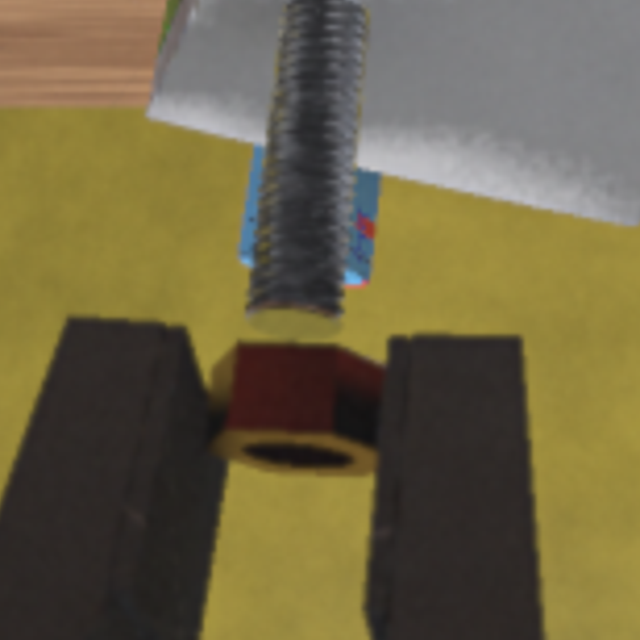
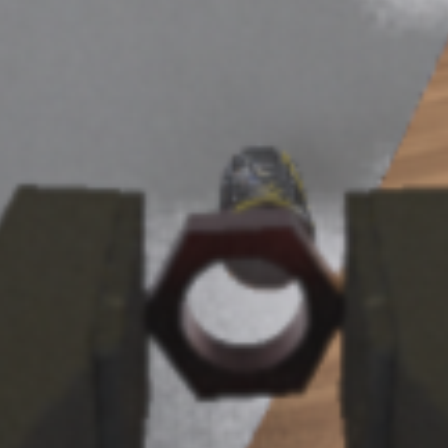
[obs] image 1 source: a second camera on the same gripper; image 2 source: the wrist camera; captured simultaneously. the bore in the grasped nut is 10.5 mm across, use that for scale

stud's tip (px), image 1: (293, 325)
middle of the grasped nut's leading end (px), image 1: (306, 368)
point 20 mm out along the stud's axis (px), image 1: (276, 526)
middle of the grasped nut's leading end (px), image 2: (244, 291)
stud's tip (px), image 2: (266, 245)
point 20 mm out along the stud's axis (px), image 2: (271, 297)
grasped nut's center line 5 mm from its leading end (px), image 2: (244, 305)
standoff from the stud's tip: 0.53 cm
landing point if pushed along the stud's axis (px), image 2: (243, 278)
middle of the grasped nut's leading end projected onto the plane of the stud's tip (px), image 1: (310, 314)

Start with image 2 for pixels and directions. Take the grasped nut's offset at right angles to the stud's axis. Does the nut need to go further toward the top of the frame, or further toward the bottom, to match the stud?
Further toward the top

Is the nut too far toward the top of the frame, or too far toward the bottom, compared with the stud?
Too far toward the bottom

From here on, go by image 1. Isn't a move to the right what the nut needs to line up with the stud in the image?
No
